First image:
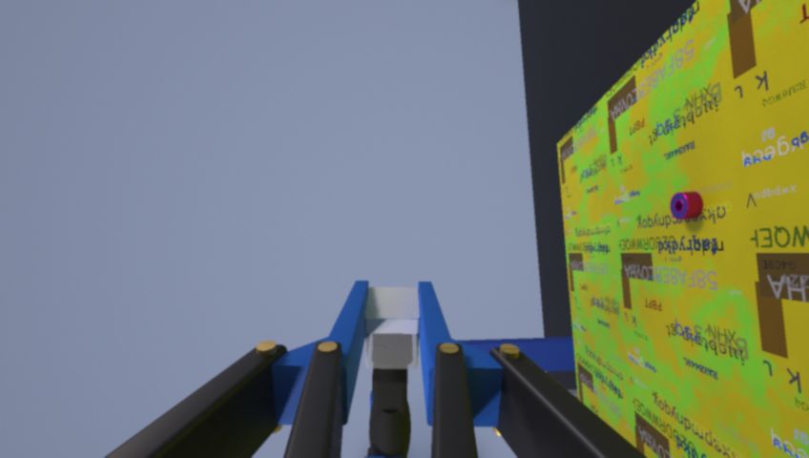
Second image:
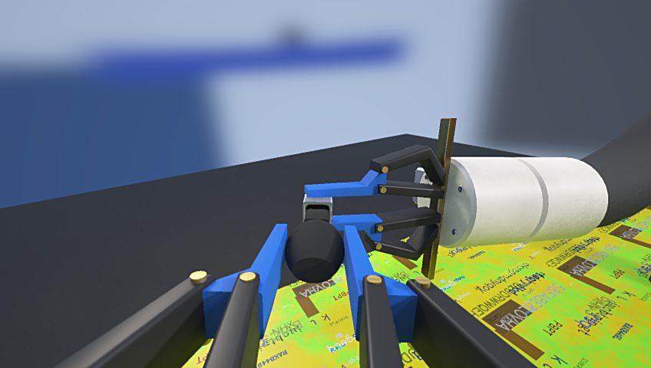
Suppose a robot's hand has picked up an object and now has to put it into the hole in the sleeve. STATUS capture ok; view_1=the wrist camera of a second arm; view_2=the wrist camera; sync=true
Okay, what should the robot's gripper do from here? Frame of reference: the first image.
Shift the object 0.9 mm right. Then push it straight in.

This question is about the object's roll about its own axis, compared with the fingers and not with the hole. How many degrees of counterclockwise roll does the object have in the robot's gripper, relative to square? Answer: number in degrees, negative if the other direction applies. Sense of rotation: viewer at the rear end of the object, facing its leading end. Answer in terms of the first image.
0
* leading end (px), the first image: (390, 368)
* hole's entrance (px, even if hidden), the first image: (392, 349)
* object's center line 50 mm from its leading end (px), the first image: (390, 443)
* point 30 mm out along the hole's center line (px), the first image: (392, 400)
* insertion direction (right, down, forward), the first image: [0.02, -0.90, -0.44]
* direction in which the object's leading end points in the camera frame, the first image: [0.02, -0.89, -0.45]
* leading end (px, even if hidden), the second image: (317, 219)
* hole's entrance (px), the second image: (317, 215)
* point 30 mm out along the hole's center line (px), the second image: (316, 233)
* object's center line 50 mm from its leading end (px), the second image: (314, 256)
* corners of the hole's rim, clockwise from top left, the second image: (306, 204), (329, 205), (328, 226), (306, 226)
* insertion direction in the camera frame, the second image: [-0.01, -0.25, 0.97]
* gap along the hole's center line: 10.4 mm
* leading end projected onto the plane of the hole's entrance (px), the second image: (317, 214)
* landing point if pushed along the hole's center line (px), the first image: (390, 349)
